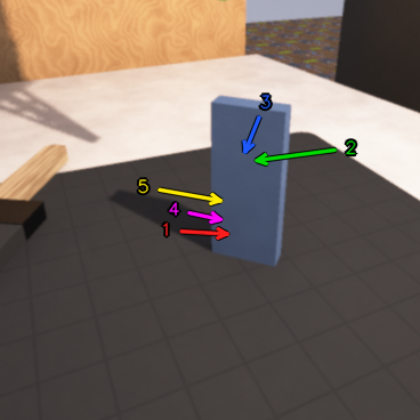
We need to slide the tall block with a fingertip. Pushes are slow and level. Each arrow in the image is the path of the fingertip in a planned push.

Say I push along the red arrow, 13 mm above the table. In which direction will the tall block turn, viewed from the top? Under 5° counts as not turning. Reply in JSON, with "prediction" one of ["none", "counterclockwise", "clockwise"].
{"prediction": "none"}

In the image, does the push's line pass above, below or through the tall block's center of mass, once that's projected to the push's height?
Through it

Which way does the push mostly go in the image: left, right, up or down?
right

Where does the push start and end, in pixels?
From (181, 231) to (226, 233)
